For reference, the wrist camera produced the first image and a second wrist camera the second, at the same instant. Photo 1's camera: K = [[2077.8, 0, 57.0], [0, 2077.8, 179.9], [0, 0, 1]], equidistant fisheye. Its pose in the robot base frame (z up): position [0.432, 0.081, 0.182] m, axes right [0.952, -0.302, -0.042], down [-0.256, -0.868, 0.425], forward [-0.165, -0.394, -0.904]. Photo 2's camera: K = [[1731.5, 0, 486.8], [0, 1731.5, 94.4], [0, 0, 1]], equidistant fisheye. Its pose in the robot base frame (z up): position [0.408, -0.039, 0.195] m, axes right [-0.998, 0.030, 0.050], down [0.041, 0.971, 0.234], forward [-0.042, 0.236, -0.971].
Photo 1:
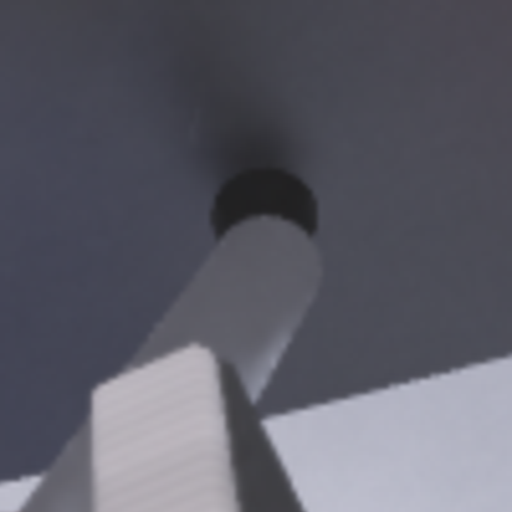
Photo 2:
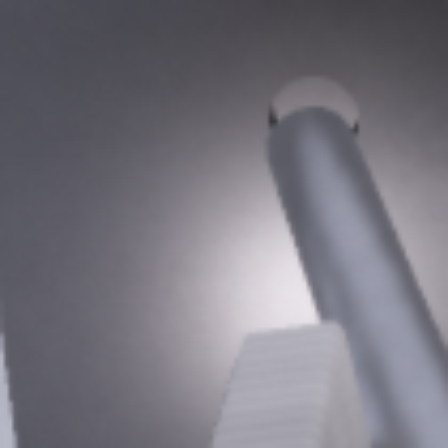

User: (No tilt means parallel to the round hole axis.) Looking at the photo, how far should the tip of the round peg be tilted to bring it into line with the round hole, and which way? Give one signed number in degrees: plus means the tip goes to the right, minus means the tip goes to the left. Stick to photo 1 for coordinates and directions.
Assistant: -14°
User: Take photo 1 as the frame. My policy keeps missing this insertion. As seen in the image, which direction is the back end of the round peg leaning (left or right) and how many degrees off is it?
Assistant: Left, 14 degrees
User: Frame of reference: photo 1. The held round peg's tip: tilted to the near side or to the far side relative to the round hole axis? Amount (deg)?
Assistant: 10° to the far side
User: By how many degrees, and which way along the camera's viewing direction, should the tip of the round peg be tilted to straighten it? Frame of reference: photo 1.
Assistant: 10° toward the camera
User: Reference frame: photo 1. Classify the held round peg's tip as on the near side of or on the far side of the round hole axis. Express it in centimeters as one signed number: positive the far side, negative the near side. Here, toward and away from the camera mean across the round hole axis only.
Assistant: -0.01
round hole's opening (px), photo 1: [264, 216]
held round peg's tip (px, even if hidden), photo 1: [269, 265]
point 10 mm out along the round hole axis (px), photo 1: [270, 271]
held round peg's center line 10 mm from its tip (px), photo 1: [243, 306]
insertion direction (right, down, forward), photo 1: [0.04, -0.42, 0.90]
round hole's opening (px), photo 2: [314, 120]
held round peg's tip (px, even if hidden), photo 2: [309, 144]
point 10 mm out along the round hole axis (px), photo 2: [309, 146]
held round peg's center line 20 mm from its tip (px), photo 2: [348, 247]
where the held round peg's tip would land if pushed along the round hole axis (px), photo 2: [314, 121]
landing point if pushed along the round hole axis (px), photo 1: [264, 215]
